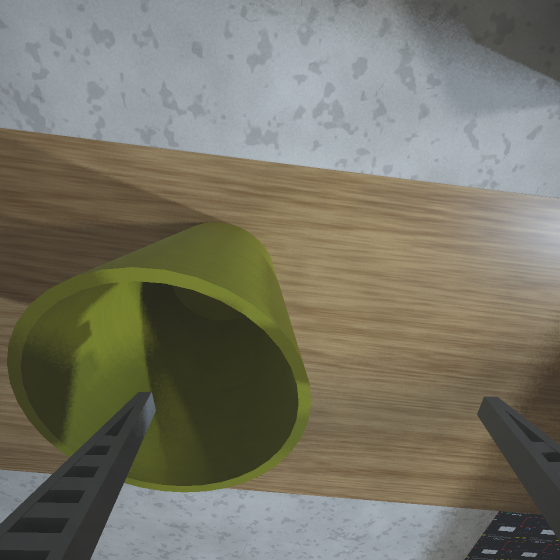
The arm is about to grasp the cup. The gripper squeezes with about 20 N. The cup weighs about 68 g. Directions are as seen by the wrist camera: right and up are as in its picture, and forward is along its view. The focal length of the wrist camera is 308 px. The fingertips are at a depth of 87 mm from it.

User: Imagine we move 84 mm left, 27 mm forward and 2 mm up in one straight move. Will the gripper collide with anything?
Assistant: Yes

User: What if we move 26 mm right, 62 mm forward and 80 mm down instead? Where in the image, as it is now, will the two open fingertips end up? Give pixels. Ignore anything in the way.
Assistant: (259, 515) and (450, 518)

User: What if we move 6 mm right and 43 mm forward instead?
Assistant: (211, 360) and (428, 363)

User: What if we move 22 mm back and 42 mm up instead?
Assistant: (111, 245) and (549, 249)

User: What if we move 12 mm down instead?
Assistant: (154, 442) and (479, 447)
